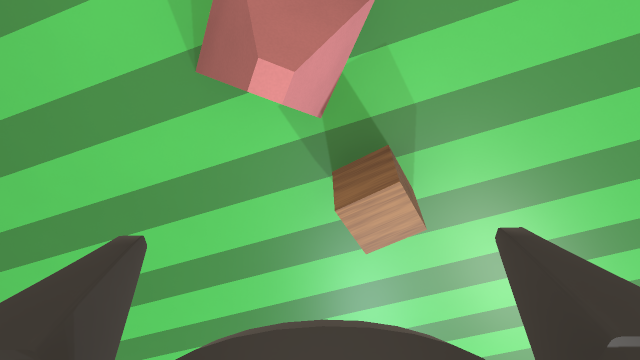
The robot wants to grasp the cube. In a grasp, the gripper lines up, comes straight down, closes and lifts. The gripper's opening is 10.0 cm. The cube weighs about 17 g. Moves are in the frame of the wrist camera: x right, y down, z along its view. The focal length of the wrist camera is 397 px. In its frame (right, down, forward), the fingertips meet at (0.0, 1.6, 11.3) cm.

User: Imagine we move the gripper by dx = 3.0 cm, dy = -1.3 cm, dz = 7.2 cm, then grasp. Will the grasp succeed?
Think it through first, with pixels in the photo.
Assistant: Open fingertips: (277, 188) and (492, 183)
Their height above the table: 1.4 cm
Way in: clear.
The fingers overlap it by 1.7 cm from their tips.
Width at the pads: 3.7 cm
Once gripped, the pads press on it about 10° from head-on.
Weight: about 17 g
Center of mass: (377, 199), 0.8 cm horizontally from the middle of where it's gripped
The pads can hold that.
Answer: Yes

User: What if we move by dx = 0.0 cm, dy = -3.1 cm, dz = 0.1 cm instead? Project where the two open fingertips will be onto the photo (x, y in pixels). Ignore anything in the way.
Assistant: (146, 133) and (495, 125)
